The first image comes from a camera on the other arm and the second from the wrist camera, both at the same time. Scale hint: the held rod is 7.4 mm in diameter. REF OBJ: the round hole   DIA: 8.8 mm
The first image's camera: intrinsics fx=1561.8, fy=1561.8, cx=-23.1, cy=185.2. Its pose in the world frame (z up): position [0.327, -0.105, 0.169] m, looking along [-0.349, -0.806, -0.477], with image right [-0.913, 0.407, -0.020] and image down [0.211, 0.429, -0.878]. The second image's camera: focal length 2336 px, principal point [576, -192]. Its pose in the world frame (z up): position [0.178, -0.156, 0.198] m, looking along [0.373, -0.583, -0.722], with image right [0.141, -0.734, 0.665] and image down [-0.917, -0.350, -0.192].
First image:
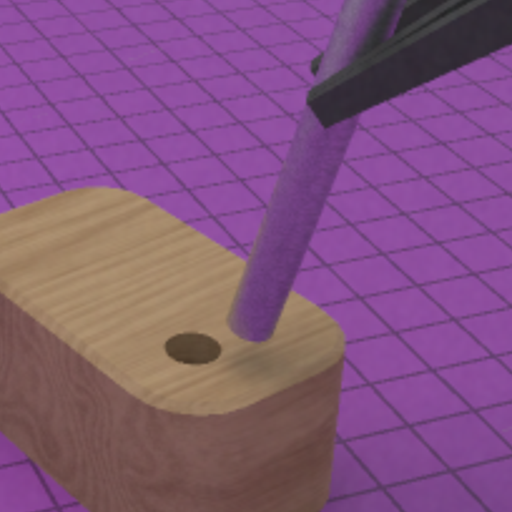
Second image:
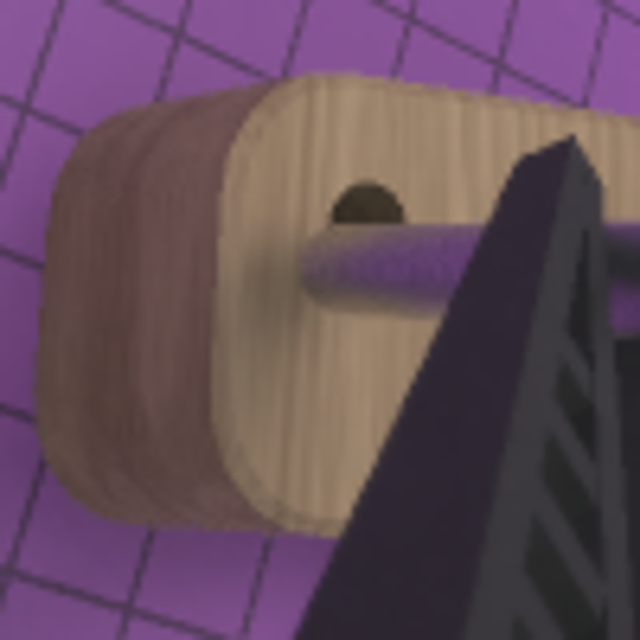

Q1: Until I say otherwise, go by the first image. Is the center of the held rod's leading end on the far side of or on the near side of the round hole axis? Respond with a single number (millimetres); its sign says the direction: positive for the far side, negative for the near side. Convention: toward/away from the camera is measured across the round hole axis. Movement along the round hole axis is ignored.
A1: -3.0

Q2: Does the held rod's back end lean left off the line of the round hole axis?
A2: no

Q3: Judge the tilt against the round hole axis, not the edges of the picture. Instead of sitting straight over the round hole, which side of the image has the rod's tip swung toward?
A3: Left

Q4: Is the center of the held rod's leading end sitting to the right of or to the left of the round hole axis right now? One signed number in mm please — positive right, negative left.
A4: 8.2

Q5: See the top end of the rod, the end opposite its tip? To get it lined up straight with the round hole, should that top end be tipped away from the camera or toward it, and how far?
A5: Away from the camera, 6.9 degrees.

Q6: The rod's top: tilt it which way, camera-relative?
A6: Away from the camera.
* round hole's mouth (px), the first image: [193, 348]
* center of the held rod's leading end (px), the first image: [249, 327]
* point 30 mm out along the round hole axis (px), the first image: [202, 177]
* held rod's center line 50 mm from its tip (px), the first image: [356, 48]
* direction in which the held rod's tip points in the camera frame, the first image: [-0.18, 0.78, 0.60]
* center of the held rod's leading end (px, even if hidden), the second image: [339, 267]
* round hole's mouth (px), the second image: [368, 232]
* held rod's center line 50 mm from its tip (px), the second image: [633, 279]
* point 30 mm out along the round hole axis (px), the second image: [598, 209]
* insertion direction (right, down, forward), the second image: [-0.66, 0.19, 0.72]
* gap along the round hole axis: 6.7 mm
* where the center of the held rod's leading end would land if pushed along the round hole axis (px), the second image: [292, 271]
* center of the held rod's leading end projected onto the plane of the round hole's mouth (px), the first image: [246, 364]
